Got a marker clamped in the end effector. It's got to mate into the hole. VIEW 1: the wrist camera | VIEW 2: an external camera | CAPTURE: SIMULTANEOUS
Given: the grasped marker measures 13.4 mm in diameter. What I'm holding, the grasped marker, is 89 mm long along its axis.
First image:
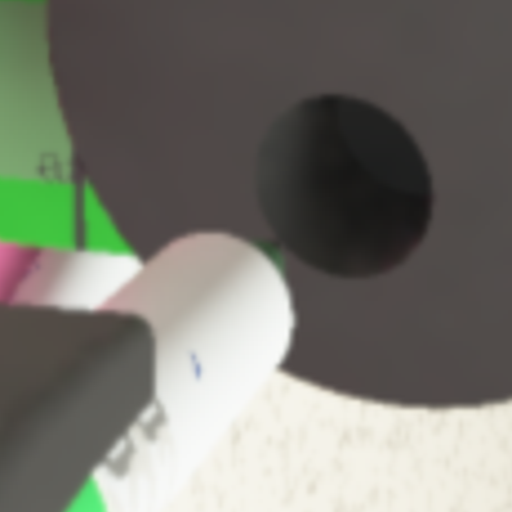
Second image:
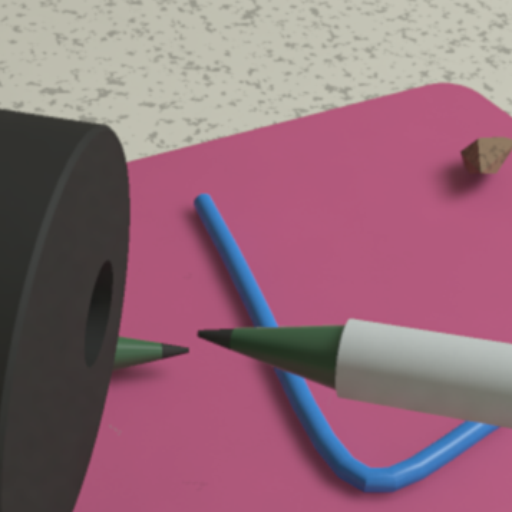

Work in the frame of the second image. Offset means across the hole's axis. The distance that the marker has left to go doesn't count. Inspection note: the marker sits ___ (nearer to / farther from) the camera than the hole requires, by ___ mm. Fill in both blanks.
Farther from, 1.4 mm
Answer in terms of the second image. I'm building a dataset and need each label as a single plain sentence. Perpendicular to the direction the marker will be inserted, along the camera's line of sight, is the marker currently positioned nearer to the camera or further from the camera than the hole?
It is positioned further from the camera.
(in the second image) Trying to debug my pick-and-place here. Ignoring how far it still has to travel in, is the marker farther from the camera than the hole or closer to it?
Farther
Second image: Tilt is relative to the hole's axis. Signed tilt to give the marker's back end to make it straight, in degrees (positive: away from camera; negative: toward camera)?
+10°
